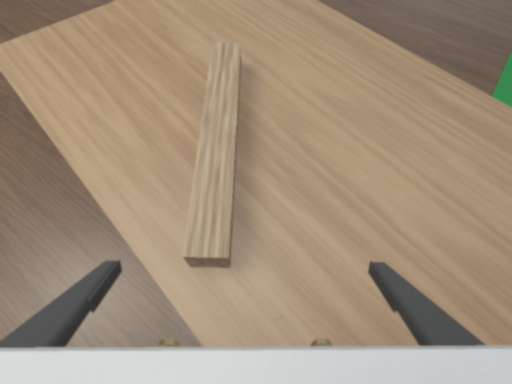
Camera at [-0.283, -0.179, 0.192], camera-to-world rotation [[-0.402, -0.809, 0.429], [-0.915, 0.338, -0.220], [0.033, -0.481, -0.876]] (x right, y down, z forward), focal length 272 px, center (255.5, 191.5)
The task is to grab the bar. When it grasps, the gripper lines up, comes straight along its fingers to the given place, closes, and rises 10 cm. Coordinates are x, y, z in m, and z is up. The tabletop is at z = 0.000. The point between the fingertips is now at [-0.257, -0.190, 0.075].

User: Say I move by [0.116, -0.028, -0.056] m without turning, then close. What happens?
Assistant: It's held firmly, and lifts cleanly.

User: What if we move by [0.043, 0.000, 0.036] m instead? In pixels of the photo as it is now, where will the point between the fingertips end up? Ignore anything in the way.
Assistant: [202, 137]

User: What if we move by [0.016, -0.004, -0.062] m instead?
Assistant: [242, 264]
